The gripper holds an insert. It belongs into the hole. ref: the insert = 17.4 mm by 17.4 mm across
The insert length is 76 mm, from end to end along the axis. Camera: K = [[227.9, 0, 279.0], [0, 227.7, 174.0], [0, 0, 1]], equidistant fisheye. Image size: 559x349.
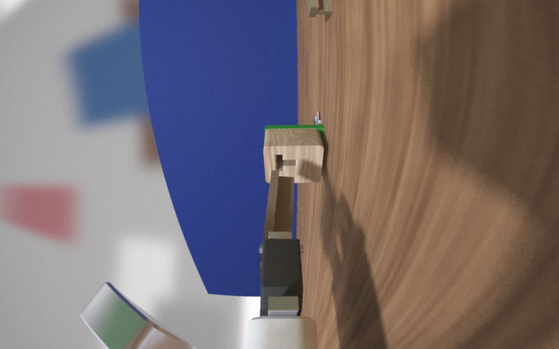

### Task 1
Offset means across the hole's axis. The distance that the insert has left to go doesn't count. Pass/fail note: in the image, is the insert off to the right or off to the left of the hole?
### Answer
Off to the left
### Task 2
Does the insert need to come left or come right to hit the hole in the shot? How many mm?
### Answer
Right, 3.1 mm
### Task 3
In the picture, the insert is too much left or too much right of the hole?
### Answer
Too much left
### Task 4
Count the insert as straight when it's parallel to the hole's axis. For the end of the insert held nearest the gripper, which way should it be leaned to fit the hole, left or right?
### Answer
right
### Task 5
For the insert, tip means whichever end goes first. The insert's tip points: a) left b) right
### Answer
b
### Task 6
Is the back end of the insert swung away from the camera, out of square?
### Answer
Yes
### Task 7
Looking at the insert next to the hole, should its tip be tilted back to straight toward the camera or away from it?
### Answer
Its tip should be tilted back away from the camera.
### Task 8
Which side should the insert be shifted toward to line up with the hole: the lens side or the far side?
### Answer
the far side
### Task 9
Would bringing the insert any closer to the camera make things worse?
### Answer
Yes
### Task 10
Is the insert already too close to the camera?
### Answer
Yes
